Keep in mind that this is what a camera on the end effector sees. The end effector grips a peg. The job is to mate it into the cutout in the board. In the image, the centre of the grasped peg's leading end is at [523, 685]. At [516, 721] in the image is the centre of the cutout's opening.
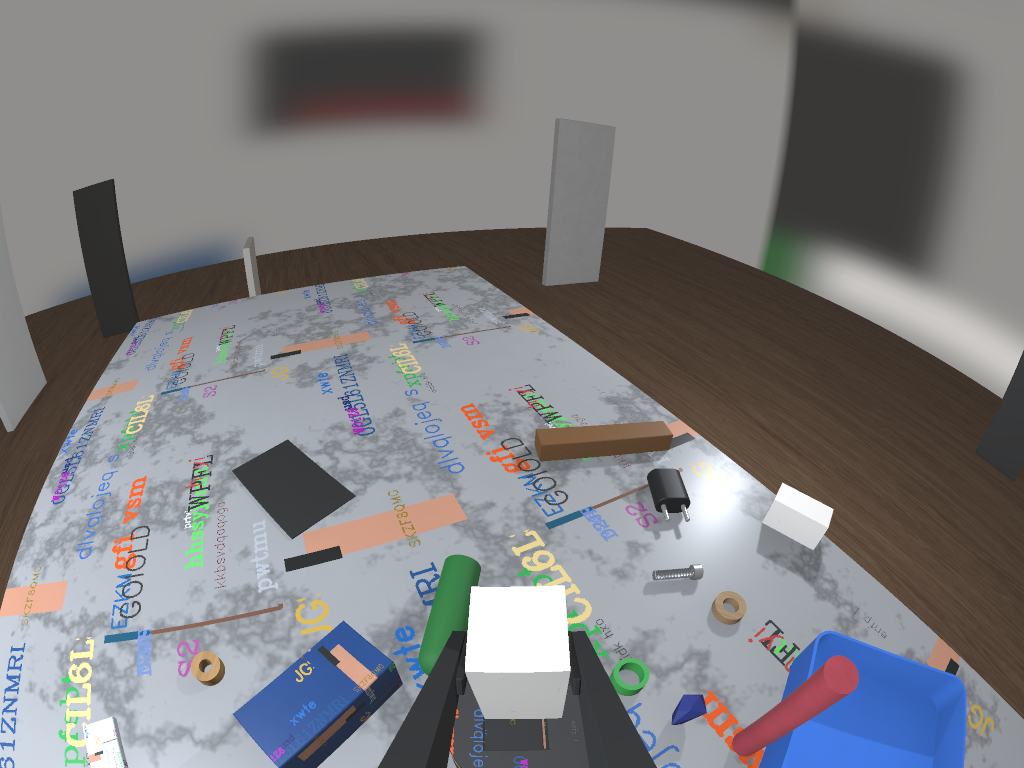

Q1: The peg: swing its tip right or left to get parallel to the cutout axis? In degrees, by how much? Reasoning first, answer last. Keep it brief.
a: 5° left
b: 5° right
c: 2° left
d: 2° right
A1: Tip at [523, 685]
50 mm back along its center line: [518, 638]
If it were straight, that would be at [533, 632]
The difference has a component of 13.5 px left
At about 3.12 px/mm, that's 13.5 / 3.12 = 4.3 mm
Its upper end leans asin(4.3 / 50) = 5° that way, so its tip points right
=> a

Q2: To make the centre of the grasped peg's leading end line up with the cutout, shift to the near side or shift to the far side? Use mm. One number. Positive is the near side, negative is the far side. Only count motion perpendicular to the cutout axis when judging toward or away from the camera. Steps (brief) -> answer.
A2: Tip at [523, 685], cutout at [516, 721]
Gap along the axis ≈ 50.6 mm
Pushed straight in, it lands at [516, 718]
Its miss has a component of 2.4 px to the far side
Scale that way ≈ 1.76 px/mm
Offset = 2.4 / 1.76 = 1.4 mm
=> +1.4

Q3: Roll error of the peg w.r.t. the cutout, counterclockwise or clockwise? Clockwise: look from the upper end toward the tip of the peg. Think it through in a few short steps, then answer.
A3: Across its tip, its midline runs from [486, 685] to [560, 684]
Matched to the cutout, that would run from [486, 686] to [560, 683]
So it's rolled about 2° clockwise
=> Clockwise

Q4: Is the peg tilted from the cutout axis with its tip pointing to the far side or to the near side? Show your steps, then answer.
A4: If it were straight, the peg would be seen about 21° from end-on
It's seen about 18° from end-on
Its upper end leans 21 - 18 = 3° to the near side, so its tip points to the far side
=> Far side
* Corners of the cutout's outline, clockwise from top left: [484, 694], [545, 693], [549, 748], [484, 749]
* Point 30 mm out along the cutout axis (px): [519, 703]
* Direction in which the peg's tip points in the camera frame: [0.03, 0.83, 0.55]
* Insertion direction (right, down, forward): [-0.06, 0.86, 0.51]
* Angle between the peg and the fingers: 56°
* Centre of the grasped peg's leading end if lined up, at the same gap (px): [523, 688]
